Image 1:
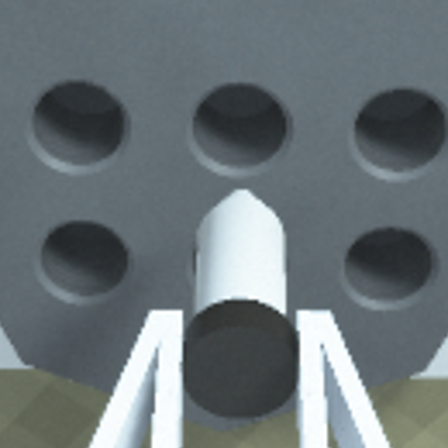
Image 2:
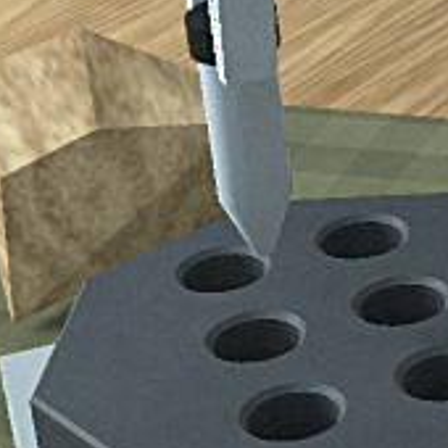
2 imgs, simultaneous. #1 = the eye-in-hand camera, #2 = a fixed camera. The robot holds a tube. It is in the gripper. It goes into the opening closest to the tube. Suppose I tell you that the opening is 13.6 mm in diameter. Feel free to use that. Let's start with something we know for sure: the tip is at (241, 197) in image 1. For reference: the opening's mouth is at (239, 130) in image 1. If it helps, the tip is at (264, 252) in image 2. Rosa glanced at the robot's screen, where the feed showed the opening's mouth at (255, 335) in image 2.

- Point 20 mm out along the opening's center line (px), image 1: (238, 201)
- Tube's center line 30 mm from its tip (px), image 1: (240, 325)
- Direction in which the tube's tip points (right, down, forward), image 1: [-0.01, -0.56, 0.83]
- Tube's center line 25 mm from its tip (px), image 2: (243, 103)
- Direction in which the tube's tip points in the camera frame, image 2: [0.09, 0.93, 0.37]
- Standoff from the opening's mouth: 13.5 mm
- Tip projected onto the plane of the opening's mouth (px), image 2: (275, 329)
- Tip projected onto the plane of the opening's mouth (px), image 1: (241, 150)
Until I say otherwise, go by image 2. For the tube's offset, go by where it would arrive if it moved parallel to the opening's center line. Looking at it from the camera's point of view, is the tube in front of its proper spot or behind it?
behind
